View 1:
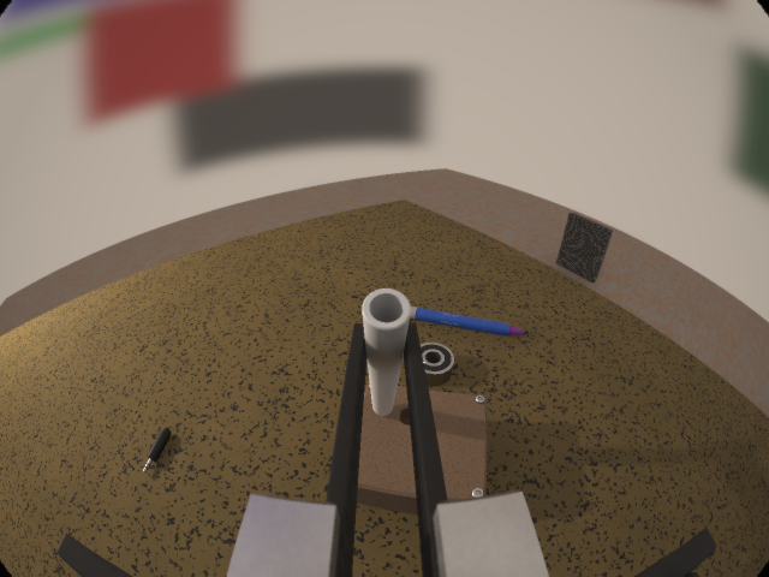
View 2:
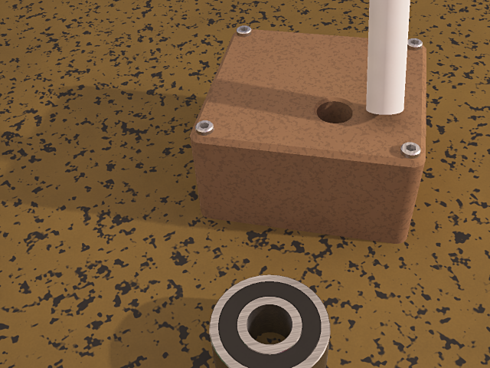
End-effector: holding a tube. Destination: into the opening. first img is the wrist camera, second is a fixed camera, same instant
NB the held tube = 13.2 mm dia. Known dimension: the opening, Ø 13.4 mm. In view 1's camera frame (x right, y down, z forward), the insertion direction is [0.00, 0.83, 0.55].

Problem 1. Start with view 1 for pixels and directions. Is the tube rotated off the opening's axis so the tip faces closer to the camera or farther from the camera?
Farther

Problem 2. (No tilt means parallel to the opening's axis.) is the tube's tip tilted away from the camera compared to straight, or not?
yes

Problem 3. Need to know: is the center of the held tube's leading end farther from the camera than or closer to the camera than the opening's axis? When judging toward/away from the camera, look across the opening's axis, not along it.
Farther

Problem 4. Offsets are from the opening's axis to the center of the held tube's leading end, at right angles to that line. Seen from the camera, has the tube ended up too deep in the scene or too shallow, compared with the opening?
Too deep

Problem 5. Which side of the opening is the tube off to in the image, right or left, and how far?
Left, 17 mm

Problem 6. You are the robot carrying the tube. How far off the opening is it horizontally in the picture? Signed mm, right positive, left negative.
-17 mm

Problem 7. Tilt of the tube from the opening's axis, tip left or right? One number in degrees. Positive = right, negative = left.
-2

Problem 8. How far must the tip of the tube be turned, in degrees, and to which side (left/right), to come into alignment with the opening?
2 degrees, right

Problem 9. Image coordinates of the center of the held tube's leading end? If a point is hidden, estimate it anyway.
(382, 405)

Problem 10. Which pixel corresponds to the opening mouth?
(409, 415)

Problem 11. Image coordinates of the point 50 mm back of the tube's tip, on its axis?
(383, 383)

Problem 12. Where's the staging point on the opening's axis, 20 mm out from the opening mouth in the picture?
(411, 398)

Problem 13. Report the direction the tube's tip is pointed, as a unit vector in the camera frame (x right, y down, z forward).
[-0.01, 0.58, 0.81]

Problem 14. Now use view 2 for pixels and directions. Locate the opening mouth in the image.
(334, 110)

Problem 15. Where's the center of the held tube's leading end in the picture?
(384, 109)

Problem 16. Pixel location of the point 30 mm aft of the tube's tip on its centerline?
(388, 24)

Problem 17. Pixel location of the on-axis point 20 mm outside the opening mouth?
(338, 64)

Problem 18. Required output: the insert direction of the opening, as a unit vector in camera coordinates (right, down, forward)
[0.05, 0.70, 0.71]

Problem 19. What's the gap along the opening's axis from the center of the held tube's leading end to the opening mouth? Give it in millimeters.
4 mm

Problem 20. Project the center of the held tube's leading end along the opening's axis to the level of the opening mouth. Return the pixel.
(383, 117)

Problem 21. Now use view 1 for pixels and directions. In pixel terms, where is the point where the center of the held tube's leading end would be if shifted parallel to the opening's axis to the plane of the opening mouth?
(382, 409)
